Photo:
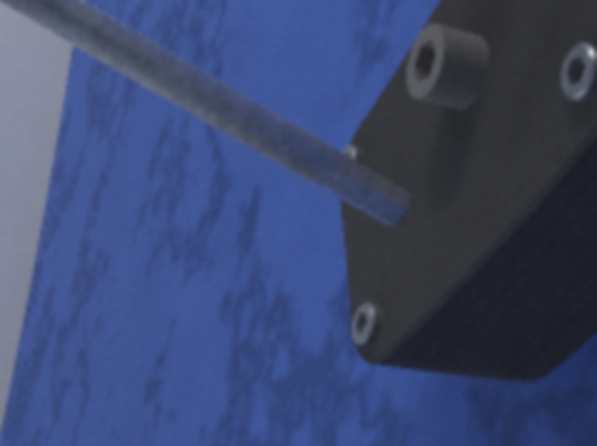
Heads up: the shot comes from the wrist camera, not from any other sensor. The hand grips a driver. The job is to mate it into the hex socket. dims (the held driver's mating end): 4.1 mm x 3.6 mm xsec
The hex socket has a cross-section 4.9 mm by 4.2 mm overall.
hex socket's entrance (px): [424, 60]
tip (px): [400, 210]
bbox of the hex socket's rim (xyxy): [414, 40, 435, 81]
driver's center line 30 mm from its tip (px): [150, 64]
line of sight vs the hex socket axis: 63.0°
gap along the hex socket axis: 2.5 mm
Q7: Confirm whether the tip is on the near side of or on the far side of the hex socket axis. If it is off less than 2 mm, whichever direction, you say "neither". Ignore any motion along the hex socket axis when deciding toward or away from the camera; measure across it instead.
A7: near side
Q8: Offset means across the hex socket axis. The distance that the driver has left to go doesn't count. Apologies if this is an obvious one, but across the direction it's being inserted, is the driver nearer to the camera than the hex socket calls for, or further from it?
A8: nearer
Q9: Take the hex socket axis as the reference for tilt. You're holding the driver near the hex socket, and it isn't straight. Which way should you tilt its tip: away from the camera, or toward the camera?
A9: away
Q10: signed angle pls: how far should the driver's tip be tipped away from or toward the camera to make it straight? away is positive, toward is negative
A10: +3.0°
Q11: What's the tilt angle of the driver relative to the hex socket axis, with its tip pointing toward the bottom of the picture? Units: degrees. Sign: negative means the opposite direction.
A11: +15.9
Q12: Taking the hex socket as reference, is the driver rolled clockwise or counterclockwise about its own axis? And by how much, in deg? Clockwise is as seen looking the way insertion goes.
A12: Hard to tell from this view: somewhere between 36.0° clockwise and 4.0° clockwise. I'd look again from closer, or from another side.
